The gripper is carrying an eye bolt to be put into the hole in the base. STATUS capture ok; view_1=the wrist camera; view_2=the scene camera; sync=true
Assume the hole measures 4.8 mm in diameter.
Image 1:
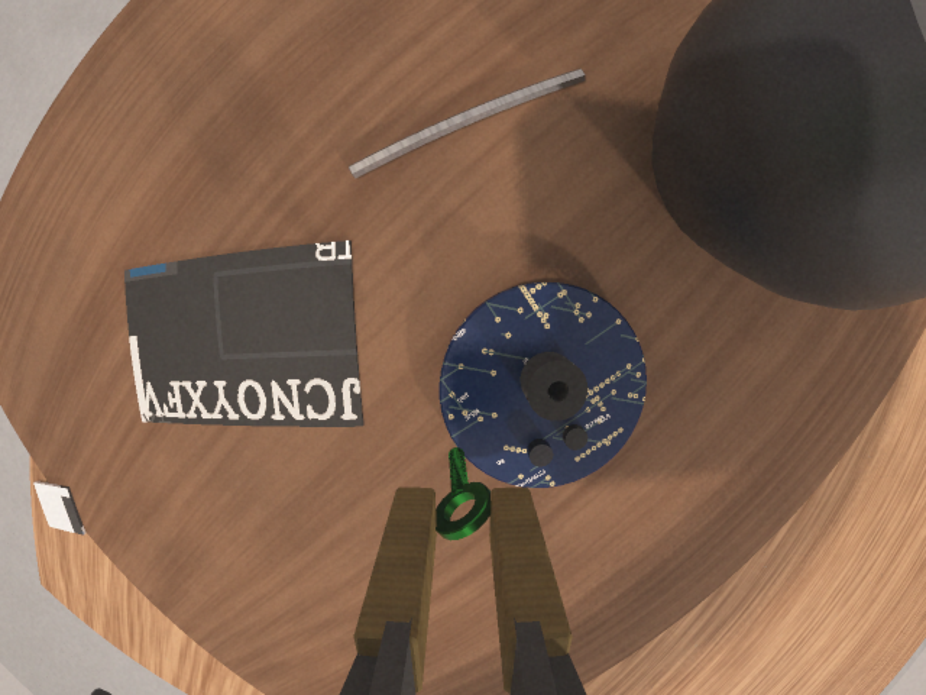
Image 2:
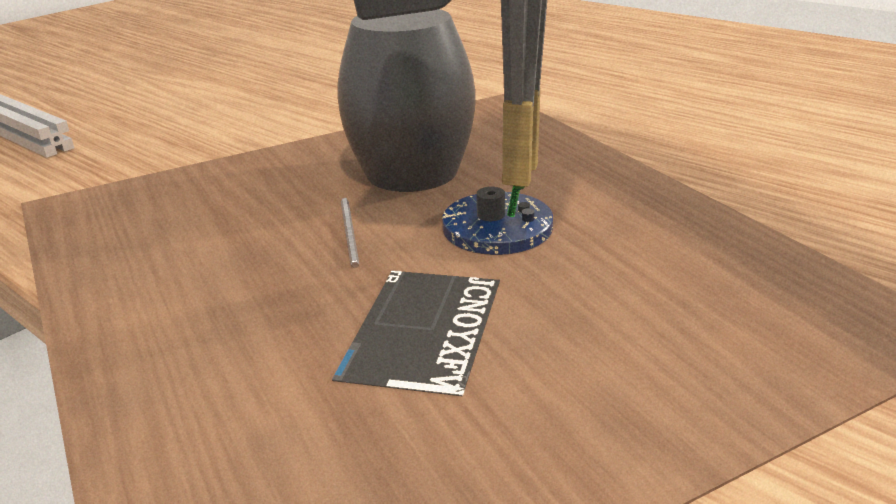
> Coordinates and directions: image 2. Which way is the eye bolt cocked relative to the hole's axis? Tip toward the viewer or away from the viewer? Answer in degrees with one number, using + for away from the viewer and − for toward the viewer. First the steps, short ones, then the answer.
If it were straight, the eye bolt would be seen about 63° from end-on
It's seen about 65° from end-on
Its rear end leans 65 - 63 = 2° away from the viewer, so its tip points toward the viewer
Answer: -2

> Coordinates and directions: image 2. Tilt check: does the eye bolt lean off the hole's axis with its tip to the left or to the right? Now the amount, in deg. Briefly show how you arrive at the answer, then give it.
Tip at (510, 215)
10 mm back along its center line: (514, 197)
If it were straight, that would be at (510, 197)
The difference has a component of 3.8 px to the right
At about 2.05 px/mm, that's 3.8 / 2.05 = 1.9 mm
Its rear end leans asin(1.9 / 10) = 11° that way, so its tip points to the left
Answer: left, 11°

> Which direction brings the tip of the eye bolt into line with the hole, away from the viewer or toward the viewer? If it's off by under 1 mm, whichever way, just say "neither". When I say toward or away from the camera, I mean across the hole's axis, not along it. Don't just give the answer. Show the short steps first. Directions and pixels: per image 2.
Image 2: tip at (510, 215), hole at (490, 192)
Image 1: tip at (456, 453), hole at (558, 391)
Let g be the gap along the axis, d the offset away from image 2's camera, and s the offset to the right in image 2
s ≈ 10.0 mm
In image 2 it looks -11.4 mm out along the axis: 0.9 g + 0.43 d - 0.01 s = -11.4
In image 1 it looks -28.7 mm across the axis (right is positive): 0.87 d - 0.49 s = -28.7
Solving: g = 0.5 mm, d = -27.4 mm
Answer: away
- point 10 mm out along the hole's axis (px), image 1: (567, 402)
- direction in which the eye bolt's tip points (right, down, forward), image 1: [-0.07, -0.32, 0.94]
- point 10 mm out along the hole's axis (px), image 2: (490, 175)
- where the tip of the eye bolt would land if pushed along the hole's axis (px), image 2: (510, 216)
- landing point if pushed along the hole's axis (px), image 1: (456, 452)
